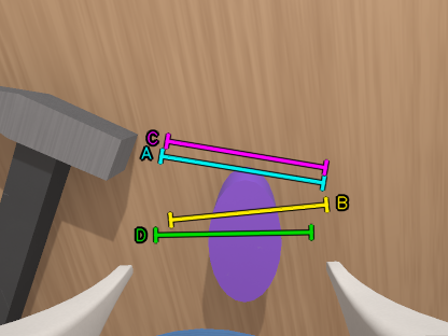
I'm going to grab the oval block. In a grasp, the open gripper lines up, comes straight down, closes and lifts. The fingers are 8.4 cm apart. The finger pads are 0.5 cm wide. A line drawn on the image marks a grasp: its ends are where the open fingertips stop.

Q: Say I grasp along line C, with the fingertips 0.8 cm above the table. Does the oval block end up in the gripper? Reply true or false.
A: false
